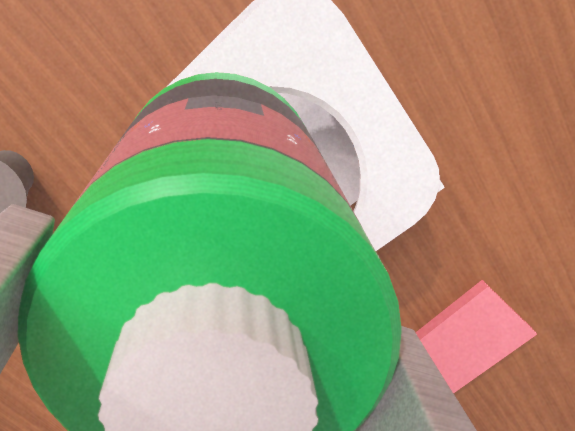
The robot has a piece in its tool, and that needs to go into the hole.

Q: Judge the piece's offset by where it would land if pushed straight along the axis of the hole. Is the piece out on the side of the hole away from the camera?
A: No
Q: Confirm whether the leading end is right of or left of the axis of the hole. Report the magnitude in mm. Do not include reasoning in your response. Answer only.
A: 16.0 mm left
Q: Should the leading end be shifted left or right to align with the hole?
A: right
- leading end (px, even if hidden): (219, 175)
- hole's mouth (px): (268, 193)
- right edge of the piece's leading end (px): (308, 167)
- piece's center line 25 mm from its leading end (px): (218, 202)
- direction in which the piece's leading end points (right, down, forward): [-0.02, -0.54, 0.84]
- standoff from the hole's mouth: 4.2 mm
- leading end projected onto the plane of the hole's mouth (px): (219, 172)
